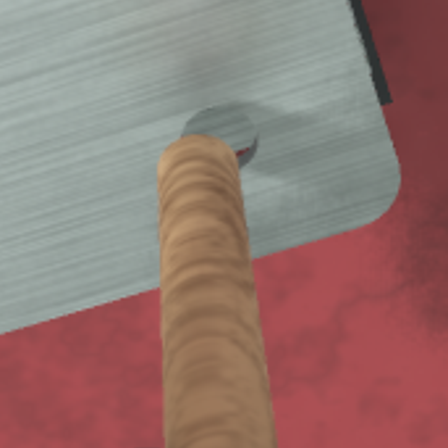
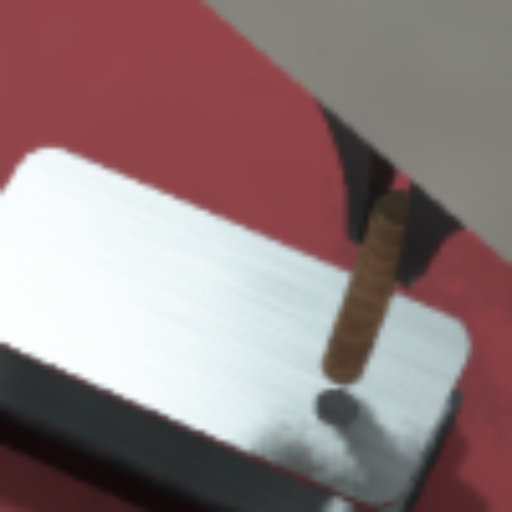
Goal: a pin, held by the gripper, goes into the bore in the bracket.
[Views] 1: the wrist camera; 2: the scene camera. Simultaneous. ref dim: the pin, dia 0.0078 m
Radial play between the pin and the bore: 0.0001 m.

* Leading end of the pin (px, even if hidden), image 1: (197, 167)
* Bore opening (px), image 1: (219, 141)
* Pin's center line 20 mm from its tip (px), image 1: (208, 299)
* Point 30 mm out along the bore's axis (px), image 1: (227, 333)
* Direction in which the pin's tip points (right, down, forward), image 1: [-0.07, -0.39, 0.92]
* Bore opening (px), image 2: (336, 407)
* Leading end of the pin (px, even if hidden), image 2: (342, 367)
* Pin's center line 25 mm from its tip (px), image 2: (367, 297)
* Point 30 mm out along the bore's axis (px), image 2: (360, 323)
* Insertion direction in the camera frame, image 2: [-0.02, 0.51, 0.86]
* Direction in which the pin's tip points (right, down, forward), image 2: [-0.06, 0.49, 0.87]
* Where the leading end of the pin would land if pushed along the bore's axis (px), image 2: (335, 391)
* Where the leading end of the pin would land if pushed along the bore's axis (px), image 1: (197, 121)
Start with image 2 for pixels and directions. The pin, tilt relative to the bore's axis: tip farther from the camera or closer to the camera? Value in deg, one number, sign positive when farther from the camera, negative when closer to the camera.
1
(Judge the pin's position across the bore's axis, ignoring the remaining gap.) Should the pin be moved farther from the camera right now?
No
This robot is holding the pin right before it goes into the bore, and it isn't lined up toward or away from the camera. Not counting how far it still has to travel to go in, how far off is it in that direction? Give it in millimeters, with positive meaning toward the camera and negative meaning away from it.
-3.2 mm
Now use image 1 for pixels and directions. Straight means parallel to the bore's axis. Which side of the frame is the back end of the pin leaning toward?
Right
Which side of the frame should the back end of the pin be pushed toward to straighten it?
Left
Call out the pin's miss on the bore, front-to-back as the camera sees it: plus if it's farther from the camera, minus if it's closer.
-2.4 mm
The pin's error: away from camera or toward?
Toward the camera.
